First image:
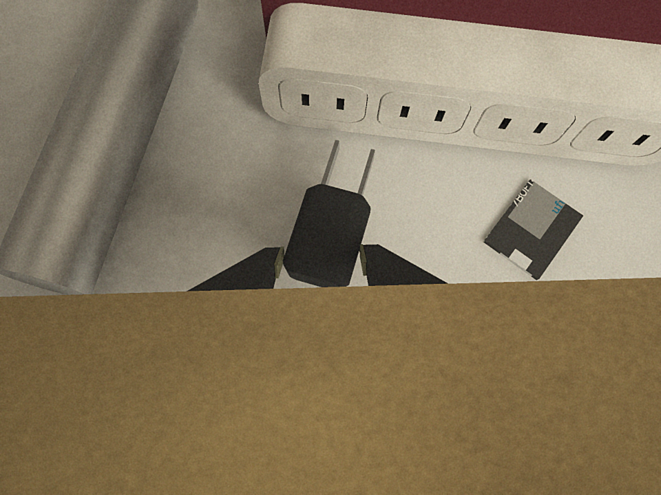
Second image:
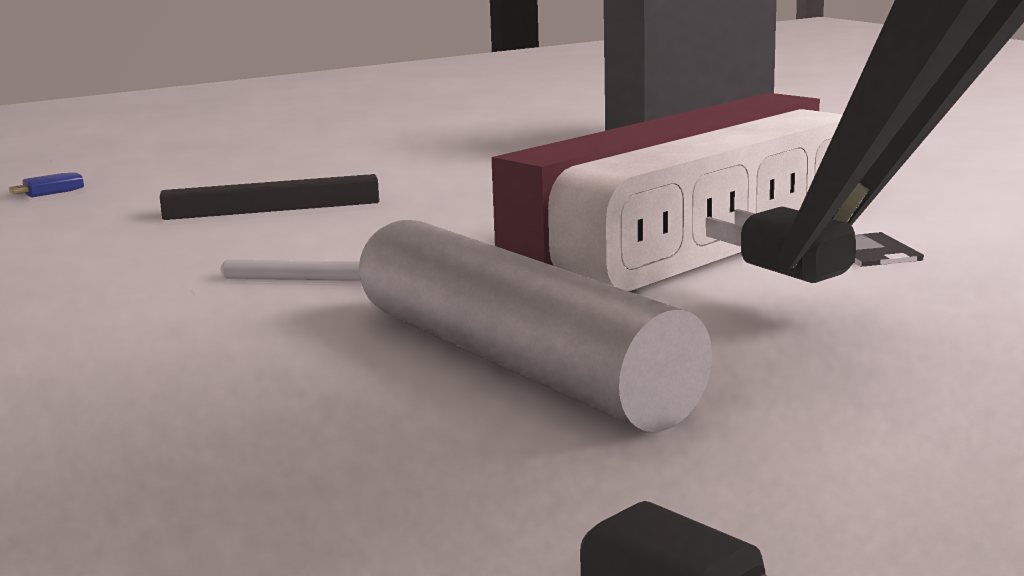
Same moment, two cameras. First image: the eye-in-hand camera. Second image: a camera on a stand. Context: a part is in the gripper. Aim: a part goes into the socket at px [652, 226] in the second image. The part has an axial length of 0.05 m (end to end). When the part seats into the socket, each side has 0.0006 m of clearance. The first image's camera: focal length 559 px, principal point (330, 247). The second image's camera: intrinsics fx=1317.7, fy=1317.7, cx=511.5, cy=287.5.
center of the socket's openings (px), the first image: (322, 102)
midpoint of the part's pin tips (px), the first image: (355, 148)
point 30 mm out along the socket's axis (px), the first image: (311, 177)
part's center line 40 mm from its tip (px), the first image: (322, 253)
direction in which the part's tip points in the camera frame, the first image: [0.28, -0.92, 0.28]
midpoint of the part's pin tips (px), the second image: (721, 222)
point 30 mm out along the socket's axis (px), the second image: (725, 242)
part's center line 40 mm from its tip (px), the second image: (811, 247)
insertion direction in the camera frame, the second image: [-0.69, -0.20, 0.70]
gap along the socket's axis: 18 mm
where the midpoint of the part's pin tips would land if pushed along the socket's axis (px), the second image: (679, 213)
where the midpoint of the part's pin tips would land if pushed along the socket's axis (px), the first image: (360, 104)
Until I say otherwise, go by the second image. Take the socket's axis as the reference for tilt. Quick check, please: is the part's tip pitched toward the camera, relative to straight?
No
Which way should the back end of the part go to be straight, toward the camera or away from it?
Away from the camera, by 8.8°.
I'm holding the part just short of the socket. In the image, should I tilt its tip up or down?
Down
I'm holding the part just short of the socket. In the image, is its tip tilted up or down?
Up
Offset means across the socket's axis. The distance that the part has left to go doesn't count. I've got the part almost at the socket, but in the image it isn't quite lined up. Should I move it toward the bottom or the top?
bottom
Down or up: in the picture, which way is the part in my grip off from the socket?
up
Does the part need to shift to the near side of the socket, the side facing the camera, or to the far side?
near
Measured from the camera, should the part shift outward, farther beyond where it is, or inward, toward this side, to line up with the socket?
Inward
